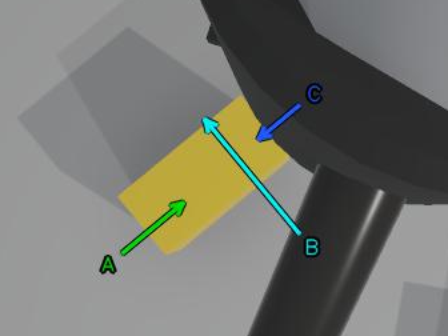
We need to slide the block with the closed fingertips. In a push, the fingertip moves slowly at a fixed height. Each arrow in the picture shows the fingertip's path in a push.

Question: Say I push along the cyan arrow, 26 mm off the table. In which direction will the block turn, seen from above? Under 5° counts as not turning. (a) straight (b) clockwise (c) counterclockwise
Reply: c
